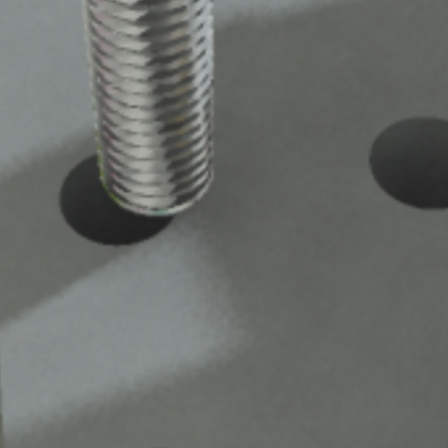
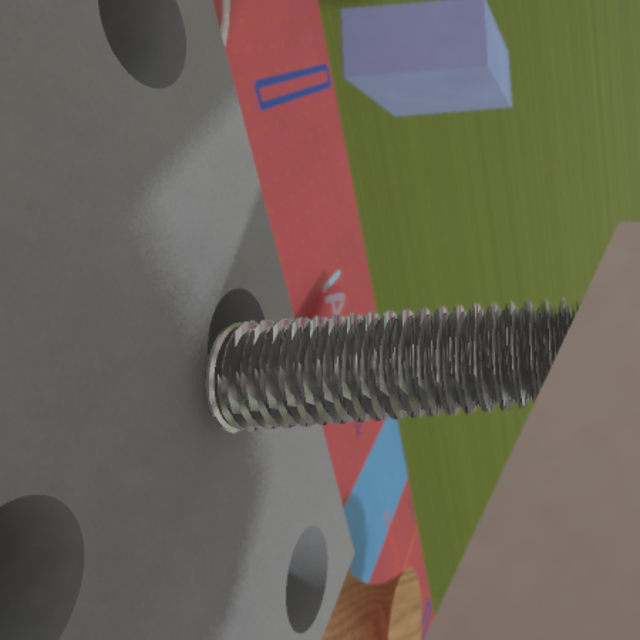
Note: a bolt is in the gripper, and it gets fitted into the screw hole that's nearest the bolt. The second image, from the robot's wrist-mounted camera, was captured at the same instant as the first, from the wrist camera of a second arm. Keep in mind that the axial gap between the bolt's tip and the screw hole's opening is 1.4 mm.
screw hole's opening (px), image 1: (119, 196)
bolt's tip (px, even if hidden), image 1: (157, 173)
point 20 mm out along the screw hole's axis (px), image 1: (113, 121)
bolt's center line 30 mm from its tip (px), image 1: (150, 55)
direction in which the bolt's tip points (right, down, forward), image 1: [0.00, 0.63, 0.77]
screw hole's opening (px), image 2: (239, 343)
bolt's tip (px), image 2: (233, 376)
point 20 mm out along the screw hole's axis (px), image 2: (344, 334)
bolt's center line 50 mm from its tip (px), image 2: (508, 355)
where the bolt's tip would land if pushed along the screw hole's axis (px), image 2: (225, 376)
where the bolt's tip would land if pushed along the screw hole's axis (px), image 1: (157, 178)

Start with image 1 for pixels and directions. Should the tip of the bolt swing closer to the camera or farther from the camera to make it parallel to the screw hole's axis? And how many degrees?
0 degrees

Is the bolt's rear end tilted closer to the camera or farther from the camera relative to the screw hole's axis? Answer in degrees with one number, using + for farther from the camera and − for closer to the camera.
0

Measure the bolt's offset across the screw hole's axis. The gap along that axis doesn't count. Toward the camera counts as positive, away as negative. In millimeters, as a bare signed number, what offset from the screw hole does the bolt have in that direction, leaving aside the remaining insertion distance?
-3.2

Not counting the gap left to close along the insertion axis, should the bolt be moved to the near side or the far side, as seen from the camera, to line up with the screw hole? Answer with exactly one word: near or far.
near

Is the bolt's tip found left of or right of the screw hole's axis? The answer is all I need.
right

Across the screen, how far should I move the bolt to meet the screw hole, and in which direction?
6.7 mm to the left
